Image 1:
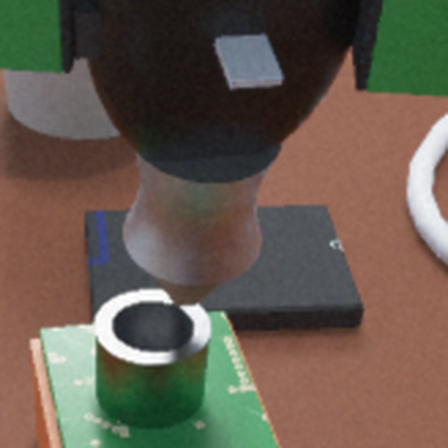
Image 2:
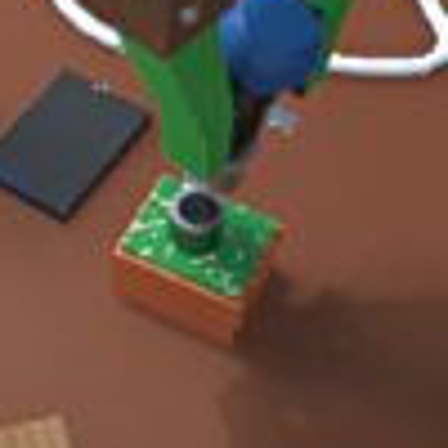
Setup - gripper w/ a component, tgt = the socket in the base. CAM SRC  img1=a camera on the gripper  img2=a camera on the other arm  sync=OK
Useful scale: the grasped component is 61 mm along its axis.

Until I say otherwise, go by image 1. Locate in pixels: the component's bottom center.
(184, 295)

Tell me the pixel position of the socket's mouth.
(152, 325)

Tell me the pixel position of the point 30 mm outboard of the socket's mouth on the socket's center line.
(164, 68)

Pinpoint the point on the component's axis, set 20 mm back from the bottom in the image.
(203, 149)

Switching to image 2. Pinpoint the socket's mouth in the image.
(198, 209)

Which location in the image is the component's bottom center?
(203, 188)

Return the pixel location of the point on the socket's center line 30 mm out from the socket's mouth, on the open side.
(210, 127)

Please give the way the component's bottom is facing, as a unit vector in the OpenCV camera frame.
[-0.15, 0.49, 0.86]

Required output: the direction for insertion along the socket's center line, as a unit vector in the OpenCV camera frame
[-0.01, 0.57, 0.82]

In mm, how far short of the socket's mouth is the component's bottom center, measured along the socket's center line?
3 mm

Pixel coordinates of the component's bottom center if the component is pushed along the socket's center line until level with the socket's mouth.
(201, 196)

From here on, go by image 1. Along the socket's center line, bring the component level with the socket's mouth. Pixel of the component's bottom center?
(183, 318)

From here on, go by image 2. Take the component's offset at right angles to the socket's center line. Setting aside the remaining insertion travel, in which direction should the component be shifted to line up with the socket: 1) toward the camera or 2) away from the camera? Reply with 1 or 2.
1

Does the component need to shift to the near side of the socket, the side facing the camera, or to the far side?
near

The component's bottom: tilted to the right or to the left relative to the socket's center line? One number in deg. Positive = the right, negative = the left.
-9.0

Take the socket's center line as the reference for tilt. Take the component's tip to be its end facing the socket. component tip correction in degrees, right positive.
9.0

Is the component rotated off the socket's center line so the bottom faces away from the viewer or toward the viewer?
Away

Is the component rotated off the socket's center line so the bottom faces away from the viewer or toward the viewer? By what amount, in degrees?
3.2 deg away
